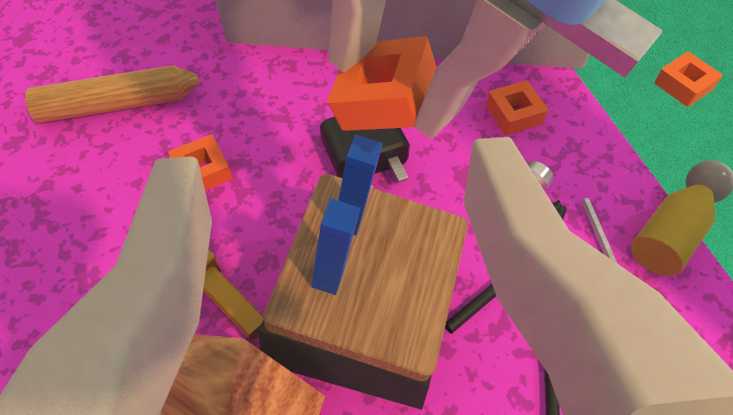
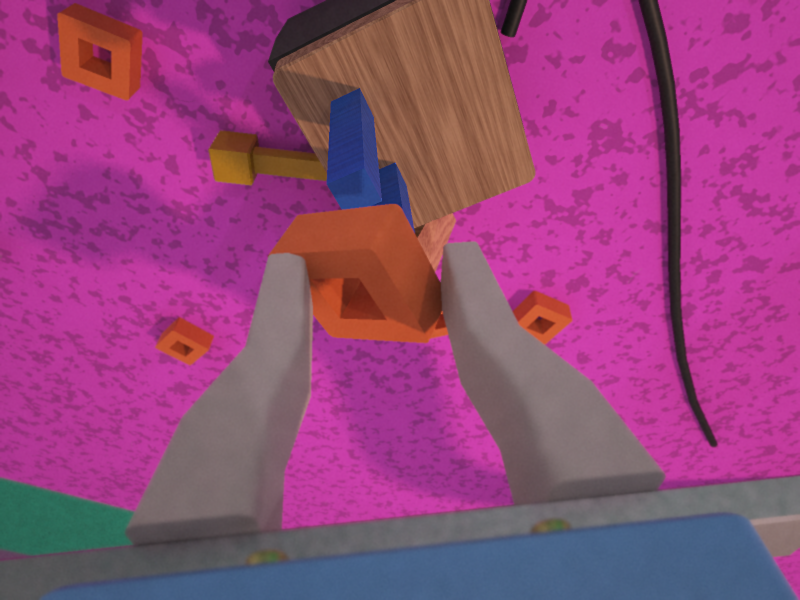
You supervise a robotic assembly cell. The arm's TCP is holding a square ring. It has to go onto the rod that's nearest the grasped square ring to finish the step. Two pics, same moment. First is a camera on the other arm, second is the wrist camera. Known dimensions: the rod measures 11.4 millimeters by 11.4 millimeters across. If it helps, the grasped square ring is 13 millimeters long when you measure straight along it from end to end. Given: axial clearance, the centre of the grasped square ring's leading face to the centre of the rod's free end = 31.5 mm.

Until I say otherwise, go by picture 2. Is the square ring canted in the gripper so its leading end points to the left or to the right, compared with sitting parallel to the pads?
Right
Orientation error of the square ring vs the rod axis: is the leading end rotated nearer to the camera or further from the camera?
Nearer
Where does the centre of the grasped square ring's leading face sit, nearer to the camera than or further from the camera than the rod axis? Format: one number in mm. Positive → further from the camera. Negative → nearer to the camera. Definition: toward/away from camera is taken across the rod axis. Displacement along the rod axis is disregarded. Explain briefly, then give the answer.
Picture 2: leading end at (373, 256), rod at (354, 192)
Picture 1: leading end at (389, 98), rod at (365, 149)
Let g be the gap along the axis, d the offset away from picture 2's camera, and s the offset to the right in picture 2
s ≈ 3.8 mm
In picture 2 it looks 14.4 mm out along the axis: 0.51 g + 0.86 d - 0.02 s = 14.4
In picture 1 it looks 18.7 mm out along the axis: 0.6 g - 0.7 d - 0.39 s = 18.7
Solving: g = 31.5 mm, d = -1.8 mm
So: -1.8
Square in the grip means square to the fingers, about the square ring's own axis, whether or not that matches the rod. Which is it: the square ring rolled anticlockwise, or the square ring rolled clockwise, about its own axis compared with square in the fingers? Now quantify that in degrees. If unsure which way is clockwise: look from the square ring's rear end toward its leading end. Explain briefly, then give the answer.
Across its leading end, its midline runs from (343, 208) to (398, 298)
Square in the fingers, that would run from (372, 212) to (373, 293)
So it's rolled about 28° anticlockwise
So: 28 deg anticlockwise
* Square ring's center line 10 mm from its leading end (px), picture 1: (380, 76)
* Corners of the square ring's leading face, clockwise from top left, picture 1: (362, 73), (437, 66), (420, 127), (340, 131)
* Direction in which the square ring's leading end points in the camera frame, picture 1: [0.33, 0.59, 0.73]
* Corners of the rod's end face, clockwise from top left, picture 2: (326, 184), (364, 167), (382, 201), (345, 216)
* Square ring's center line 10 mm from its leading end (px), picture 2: (354, 289)
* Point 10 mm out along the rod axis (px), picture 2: (355, 212)
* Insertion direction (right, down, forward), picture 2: [-0.08, -0.67, 0.73]
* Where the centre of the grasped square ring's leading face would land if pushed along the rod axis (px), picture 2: (368, 186)
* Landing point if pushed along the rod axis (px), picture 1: (375, 152)
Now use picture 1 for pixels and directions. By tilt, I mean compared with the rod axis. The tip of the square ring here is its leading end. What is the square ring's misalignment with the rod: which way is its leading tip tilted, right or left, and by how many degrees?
Right, 28 degrees
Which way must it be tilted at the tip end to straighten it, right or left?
left
